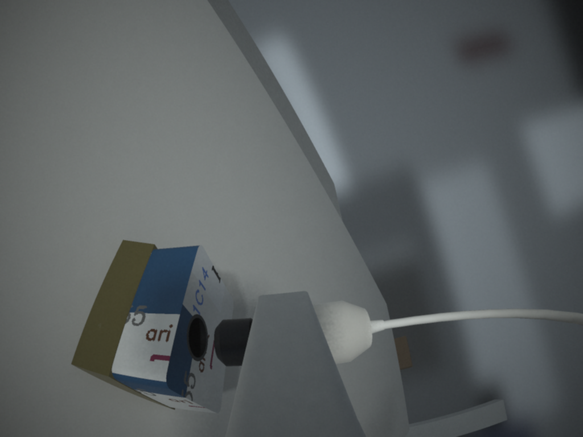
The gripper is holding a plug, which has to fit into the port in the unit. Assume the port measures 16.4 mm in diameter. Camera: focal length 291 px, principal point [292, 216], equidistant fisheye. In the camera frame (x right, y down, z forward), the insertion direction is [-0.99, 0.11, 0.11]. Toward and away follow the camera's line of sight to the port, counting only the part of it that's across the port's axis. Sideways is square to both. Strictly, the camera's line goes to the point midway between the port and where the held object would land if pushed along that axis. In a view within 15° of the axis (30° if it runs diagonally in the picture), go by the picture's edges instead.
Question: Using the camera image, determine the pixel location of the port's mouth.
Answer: [198, 337]
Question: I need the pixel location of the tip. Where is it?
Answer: [218, 343]
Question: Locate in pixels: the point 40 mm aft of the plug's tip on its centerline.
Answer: [340, 332]
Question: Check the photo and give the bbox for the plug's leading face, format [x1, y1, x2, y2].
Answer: [213, 327, 222, 359]
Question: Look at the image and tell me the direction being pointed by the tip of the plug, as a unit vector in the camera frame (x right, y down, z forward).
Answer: [-0.99, 0.10, -0.04]
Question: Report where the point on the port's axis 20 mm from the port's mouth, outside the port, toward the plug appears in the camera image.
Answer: [245, 338]
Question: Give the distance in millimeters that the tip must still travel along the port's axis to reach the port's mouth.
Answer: 16 mm
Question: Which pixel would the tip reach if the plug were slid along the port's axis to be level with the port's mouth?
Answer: [177, 341]
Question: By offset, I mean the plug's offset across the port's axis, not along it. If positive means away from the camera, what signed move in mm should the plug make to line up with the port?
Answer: +17 mm
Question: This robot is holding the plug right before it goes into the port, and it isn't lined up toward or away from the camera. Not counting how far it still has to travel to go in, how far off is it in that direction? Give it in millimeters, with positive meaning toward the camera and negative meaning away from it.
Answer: +17 mm
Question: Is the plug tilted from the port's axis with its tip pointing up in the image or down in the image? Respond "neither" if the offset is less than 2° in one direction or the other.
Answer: down
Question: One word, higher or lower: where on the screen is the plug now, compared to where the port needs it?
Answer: lower
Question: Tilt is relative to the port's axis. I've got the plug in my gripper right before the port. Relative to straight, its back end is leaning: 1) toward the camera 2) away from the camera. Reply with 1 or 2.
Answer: 2
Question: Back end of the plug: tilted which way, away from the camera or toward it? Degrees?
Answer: Away from the camera, 8.3°
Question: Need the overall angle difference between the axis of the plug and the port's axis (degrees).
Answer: 8.8°
